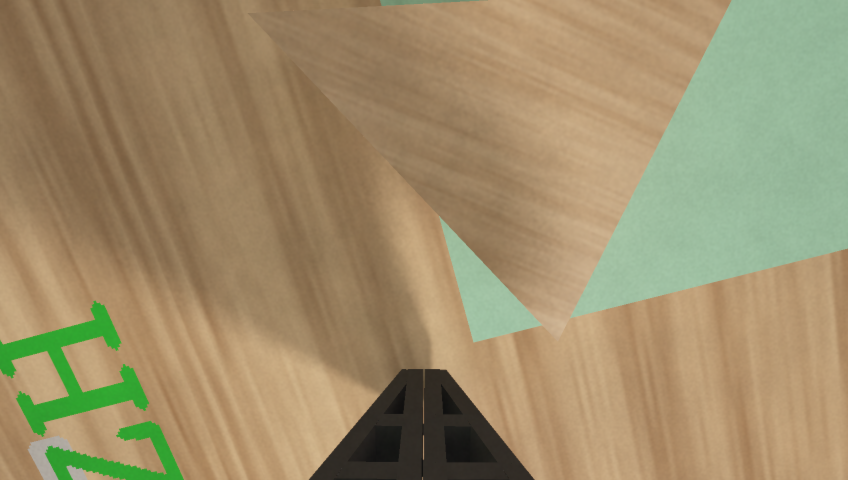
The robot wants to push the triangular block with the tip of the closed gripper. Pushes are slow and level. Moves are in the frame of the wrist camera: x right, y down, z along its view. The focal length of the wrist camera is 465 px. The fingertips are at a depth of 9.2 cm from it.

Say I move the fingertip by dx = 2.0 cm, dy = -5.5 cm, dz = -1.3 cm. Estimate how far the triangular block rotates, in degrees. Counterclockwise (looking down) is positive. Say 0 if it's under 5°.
51

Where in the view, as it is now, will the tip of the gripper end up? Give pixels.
(542, 101)

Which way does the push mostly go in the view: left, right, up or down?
up

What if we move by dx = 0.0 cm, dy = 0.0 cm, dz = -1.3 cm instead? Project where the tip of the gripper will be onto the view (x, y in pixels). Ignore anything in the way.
(423, 426)
